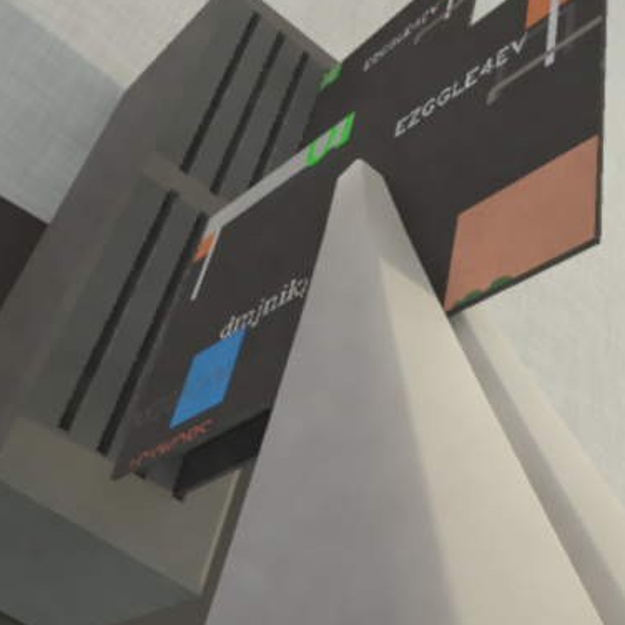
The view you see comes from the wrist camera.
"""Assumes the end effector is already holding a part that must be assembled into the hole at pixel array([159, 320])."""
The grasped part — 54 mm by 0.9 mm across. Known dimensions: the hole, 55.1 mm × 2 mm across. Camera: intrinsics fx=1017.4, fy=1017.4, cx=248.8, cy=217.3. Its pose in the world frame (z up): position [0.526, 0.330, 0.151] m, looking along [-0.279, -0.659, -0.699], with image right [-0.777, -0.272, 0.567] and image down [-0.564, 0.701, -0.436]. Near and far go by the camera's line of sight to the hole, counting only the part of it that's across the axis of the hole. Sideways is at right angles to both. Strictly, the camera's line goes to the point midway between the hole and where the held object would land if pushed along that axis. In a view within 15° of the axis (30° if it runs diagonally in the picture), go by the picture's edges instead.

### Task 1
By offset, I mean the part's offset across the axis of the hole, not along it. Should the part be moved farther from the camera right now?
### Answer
Yes
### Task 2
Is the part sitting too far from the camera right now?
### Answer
No
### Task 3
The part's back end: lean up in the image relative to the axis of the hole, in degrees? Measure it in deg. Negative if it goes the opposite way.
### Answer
-2
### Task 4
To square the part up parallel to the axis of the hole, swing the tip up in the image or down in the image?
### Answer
down
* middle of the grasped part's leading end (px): [167, 336]
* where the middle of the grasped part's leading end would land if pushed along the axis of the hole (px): [135, 358]
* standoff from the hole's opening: 10.6 mm
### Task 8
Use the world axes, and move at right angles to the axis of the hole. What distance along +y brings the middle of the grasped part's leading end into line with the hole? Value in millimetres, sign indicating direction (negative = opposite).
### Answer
-9.3
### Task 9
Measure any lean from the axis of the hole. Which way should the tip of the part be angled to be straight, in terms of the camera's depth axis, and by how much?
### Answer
Away from the camera, 2°
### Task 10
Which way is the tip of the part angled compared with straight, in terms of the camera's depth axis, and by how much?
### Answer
Toward the camera, 2°
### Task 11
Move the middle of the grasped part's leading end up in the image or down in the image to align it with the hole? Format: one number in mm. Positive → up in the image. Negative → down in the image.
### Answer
3.0
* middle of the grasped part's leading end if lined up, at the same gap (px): [190, 298]
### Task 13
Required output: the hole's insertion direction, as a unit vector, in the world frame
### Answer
[0.00, 0.00, -1.00]
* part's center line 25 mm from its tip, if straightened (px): [253, 276]
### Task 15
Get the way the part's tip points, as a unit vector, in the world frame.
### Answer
[0.04, 0.02, -1.00]
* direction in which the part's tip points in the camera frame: [-0.60, 0.43, 0.68]
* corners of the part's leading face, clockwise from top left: [207, 224], [211, 227], [117, 473], [112, 470]
